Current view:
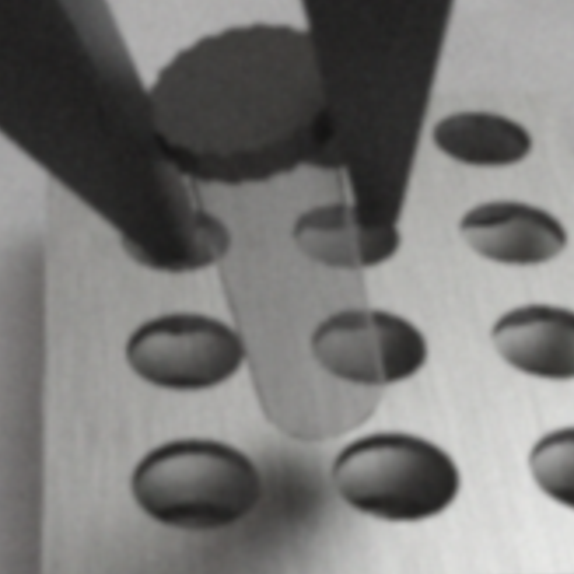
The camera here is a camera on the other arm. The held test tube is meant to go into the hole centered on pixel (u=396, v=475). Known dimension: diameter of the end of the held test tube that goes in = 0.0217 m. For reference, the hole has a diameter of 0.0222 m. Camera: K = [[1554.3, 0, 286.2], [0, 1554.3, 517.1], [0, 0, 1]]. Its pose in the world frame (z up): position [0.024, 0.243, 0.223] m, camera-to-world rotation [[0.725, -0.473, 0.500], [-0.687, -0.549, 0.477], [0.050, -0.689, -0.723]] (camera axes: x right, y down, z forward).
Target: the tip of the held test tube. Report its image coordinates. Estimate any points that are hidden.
(322, 392)
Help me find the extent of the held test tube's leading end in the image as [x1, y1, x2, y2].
[266, 349, 379, 437]
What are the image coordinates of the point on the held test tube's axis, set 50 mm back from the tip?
(265, 174)
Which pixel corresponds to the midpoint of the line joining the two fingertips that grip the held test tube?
(275, 212)
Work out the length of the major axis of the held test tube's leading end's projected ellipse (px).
114 px
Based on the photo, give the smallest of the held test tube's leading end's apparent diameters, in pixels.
86 px
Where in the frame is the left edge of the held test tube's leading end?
(267, 394)
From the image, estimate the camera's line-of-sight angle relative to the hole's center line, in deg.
46°
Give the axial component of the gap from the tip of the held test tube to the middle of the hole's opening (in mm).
13.0 mm
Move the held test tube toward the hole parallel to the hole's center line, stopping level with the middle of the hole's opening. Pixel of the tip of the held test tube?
(317, 447)
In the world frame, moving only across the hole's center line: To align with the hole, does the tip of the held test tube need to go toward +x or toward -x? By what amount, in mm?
+x, 5.6 mm
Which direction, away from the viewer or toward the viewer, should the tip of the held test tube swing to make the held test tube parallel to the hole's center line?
Toward
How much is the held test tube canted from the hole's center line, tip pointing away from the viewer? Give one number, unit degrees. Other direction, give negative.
10
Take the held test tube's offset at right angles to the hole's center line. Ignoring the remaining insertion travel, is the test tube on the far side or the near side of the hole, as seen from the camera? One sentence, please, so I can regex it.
It is on the far side.
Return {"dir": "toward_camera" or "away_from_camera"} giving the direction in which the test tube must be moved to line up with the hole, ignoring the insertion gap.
{"dir": "toward_camera"}
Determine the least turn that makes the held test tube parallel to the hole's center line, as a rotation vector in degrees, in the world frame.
[3, 15, 0]
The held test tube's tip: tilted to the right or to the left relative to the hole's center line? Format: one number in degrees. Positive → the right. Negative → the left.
12
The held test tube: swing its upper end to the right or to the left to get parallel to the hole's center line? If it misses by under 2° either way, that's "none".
Right
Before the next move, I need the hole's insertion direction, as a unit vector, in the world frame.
[0.00, 0.00, -1.00]
